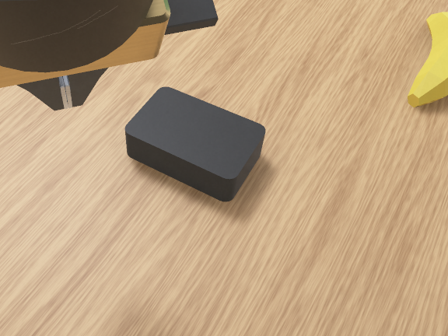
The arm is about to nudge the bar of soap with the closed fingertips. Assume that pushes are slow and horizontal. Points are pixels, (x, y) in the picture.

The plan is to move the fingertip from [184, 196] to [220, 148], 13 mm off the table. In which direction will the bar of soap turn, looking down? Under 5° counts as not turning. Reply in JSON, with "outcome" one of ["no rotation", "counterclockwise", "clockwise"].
{"outcome": "counterclockwise"}
